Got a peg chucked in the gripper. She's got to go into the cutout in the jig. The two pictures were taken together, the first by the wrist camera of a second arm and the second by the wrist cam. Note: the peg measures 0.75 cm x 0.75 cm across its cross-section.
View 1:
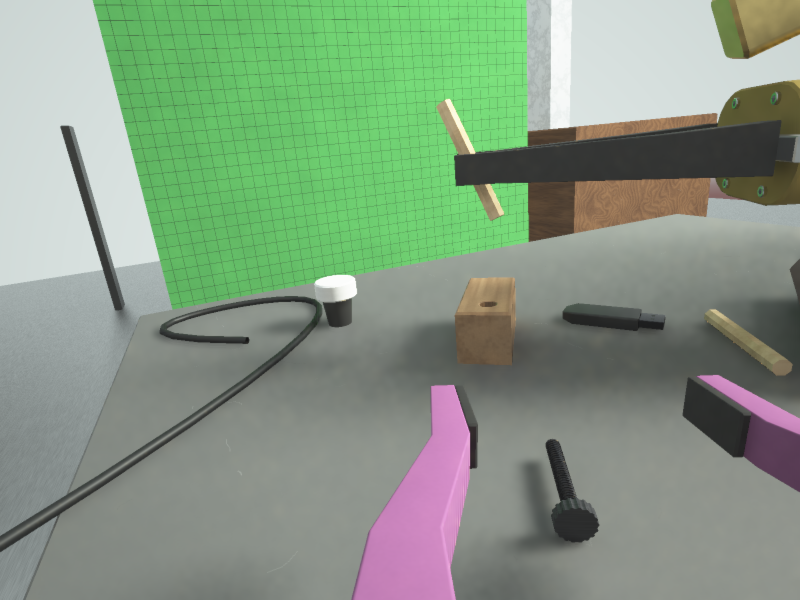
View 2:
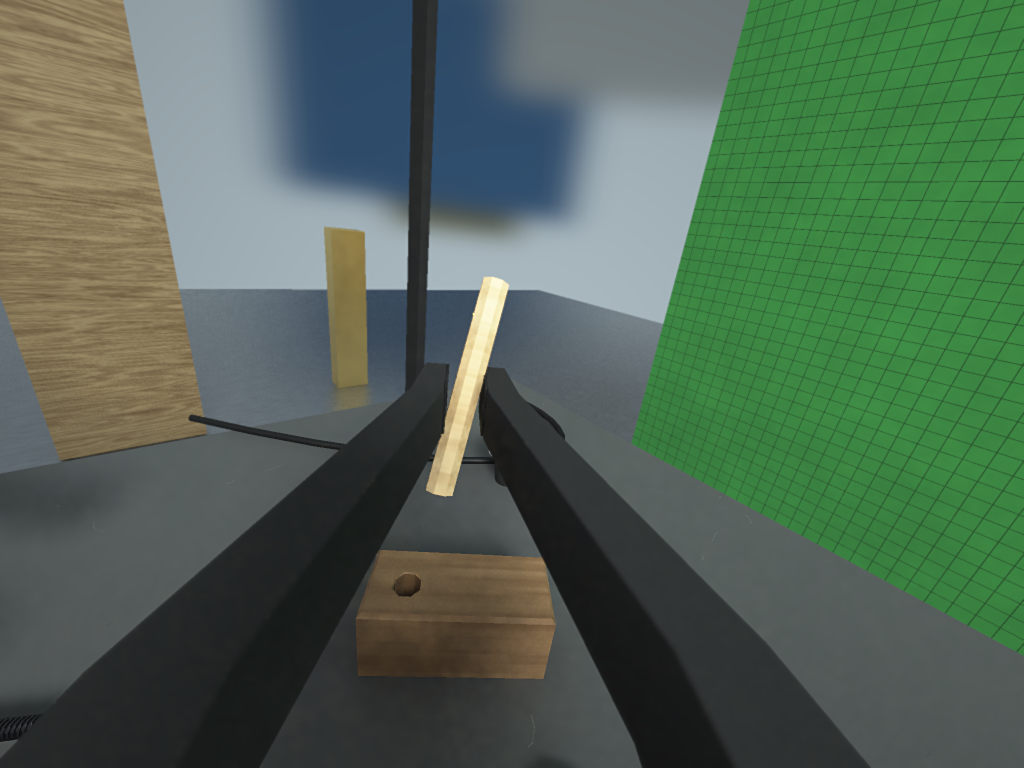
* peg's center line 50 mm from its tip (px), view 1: [453, 125]
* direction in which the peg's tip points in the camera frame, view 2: [-0.25, 0.96, -0.07]
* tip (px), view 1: [497, 217]
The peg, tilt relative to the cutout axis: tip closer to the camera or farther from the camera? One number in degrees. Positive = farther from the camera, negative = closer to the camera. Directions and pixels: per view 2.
-23
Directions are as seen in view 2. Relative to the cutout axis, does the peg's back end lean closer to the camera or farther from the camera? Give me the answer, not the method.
farther
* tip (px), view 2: [439, 491]
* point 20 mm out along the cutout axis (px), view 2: [408, 536]
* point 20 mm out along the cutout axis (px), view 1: [486, 265]
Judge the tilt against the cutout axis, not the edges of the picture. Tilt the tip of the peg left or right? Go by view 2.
Right
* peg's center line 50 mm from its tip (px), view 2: [485, 321]
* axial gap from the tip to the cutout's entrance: 42.0 mm
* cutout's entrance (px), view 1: [487, 303]
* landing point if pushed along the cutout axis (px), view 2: [432, 599]
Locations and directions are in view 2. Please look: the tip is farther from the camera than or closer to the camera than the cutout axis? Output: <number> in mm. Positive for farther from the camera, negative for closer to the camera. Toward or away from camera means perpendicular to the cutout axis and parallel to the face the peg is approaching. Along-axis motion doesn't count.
-6.4
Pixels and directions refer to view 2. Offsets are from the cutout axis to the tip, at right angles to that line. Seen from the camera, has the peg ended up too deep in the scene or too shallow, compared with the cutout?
Too shallow
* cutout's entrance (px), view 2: [407, 583]
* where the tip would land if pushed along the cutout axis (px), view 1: [499, 298]
